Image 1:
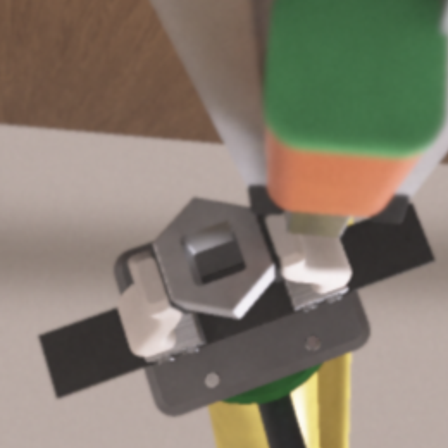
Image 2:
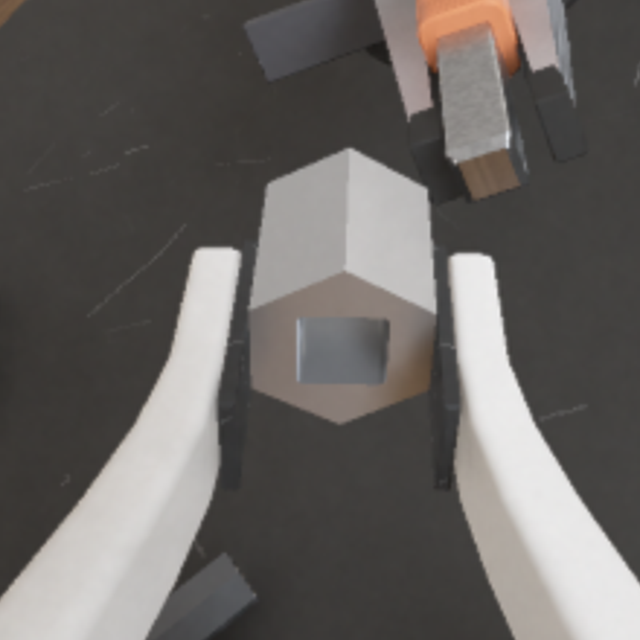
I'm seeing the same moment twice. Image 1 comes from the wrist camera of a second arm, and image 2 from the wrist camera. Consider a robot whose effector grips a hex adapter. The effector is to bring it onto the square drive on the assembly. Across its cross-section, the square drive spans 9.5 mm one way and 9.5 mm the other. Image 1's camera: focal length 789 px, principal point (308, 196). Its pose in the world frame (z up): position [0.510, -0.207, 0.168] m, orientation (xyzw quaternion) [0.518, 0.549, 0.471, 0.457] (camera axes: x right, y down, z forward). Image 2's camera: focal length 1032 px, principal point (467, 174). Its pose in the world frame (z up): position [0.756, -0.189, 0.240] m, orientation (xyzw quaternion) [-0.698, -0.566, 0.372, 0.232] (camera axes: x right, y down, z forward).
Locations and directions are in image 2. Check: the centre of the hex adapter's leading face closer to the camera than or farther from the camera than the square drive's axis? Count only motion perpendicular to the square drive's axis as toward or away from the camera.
closer
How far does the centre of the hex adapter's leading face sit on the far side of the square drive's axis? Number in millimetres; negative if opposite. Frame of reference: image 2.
-1.6
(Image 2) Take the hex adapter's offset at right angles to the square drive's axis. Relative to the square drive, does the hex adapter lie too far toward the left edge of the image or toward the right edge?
It lies too far toward the left edge.
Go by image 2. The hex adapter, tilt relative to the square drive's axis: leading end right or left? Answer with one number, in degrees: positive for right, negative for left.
-0.6
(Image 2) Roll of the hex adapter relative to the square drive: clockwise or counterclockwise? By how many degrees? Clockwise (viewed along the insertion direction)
clockwise, 24.4°
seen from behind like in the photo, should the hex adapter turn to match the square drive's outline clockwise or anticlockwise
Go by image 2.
anticlockwise
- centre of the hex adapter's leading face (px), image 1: (213, 253)
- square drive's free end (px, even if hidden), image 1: (314, 209)
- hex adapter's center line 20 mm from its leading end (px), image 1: (220, 266)
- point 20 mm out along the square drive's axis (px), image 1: (309, 228)
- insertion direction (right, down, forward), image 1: [0.05, -0.20, -0.98]
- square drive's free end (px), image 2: (489, 174)
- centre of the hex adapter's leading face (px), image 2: (346, 221)
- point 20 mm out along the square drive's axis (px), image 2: (502, 267)
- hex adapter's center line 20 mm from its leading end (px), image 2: (343, 330)
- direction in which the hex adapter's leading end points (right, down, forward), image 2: [-0.08, -0.56, 0.82]
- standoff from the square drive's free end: 11.4 mm
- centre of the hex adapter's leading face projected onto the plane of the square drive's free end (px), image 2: (349, 171)
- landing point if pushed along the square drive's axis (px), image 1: (208, 244)
